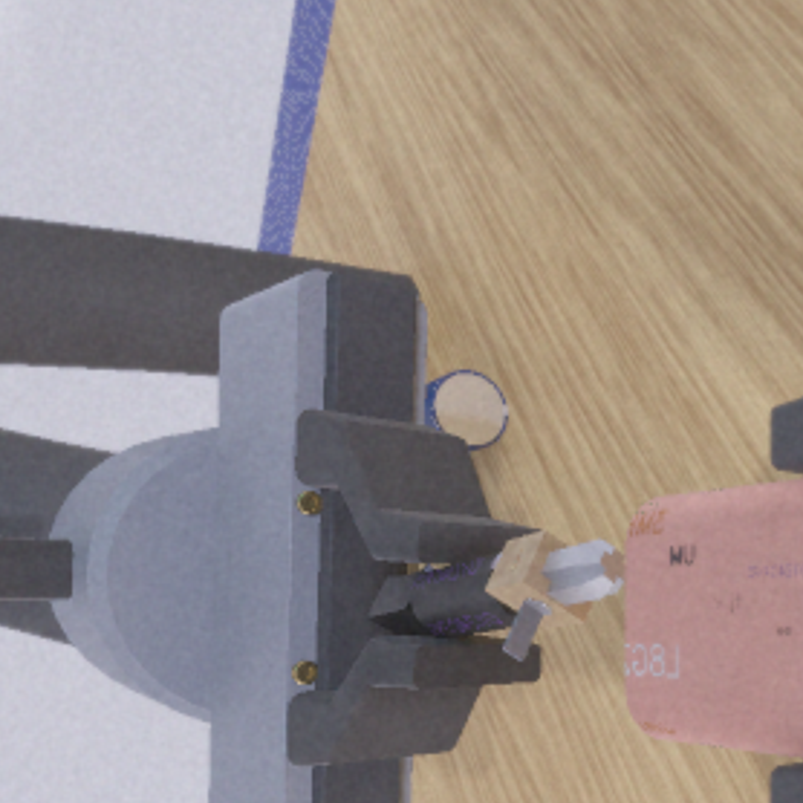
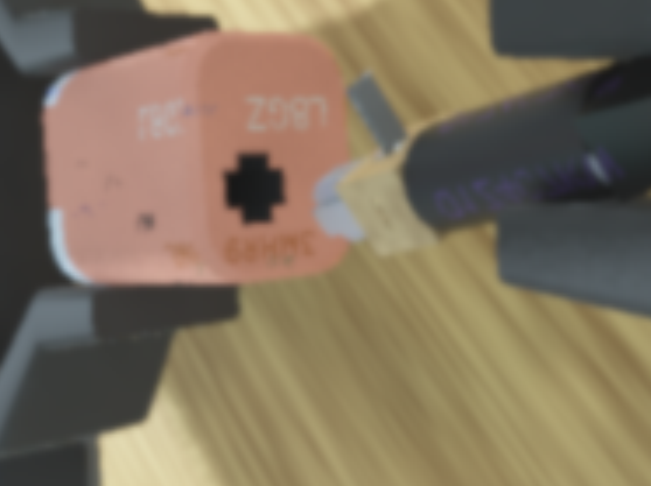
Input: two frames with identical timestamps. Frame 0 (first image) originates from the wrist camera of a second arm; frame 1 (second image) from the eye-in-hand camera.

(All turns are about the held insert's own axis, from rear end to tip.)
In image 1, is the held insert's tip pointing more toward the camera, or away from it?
Toward
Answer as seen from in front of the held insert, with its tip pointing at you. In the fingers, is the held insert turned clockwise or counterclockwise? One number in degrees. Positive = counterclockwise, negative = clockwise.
-30
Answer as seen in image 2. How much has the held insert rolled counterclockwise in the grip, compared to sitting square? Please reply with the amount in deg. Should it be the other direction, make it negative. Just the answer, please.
30
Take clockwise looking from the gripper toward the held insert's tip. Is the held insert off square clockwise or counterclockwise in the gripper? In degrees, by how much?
30° counterclockwise
